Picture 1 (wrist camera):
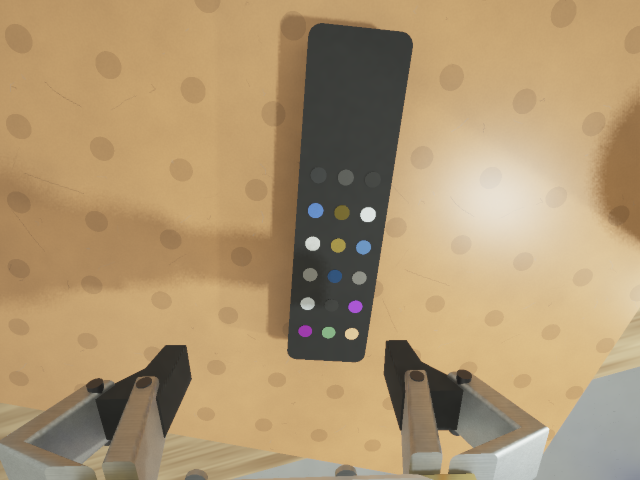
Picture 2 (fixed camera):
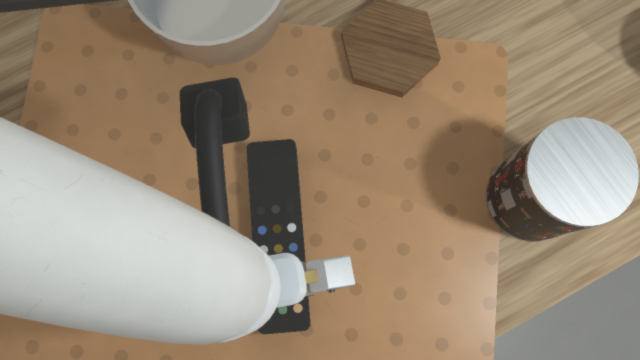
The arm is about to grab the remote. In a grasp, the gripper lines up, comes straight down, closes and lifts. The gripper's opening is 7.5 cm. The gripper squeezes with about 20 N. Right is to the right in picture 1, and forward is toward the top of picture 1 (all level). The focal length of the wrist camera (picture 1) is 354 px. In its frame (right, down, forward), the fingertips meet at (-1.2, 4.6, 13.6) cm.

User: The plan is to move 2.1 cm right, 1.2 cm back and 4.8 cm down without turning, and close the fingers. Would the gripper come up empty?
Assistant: No.

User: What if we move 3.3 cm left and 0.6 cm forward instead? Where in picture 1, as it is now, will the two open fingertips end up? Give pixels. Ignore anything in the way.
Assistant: (99, 352) and (299, 347)

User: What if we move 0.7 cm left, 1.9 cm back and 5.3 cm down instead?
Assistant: (211, 326) and (349, 323)

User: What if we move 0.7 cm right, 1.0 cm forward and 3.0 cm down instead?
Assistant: (223, 300) and (388, 297)
